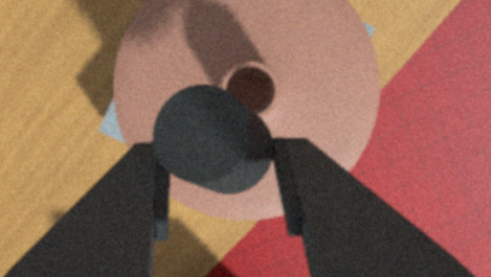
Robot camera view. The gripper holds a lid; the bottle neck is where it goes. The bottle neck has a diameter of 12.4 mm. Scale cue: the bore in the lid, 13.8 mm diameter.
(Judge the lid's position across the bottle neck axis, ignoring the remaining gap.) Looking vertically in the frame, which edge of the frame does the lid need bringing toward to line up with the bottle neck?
The top edge

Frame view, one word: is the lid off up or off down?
down

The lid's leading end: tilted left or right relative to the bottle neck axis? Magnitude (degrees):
16 degrees right

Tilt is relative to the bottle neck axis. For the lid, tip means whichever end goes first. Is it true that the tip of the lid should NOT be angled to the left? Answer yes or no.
no

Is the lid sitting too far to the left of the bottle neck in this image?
Yes

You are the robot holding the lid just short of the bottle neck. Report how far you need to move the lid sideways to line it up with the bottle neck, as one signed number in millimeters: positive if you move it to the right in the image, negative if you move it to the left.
+4.5 mm

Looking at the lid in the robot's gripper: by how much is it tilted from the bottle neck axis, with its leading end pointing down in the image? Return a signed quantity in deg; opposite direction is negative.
+14

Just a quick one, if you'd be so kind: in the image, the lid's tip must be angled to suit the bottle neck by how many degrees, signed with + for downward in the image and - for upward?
-14°

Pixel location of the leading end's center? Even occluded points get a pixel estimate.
[230, 150]

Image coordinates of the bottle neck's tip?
[250, 90]

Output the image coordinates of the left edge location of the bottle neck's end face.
[220, 90]

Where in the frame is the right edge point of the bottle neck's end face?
[280, 90]

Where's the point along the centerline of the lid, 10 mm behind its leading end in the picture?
[215, 142]

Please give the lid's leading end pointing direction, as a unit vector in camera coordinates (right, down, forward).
[0.30, 0.32, 0.90]

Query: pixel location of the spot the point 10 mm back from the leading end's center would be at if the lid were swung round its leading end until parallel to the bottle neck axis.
[231, 155]

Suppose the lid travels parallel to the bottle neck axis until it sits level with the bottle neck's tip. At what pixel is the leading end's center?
[228, 142]
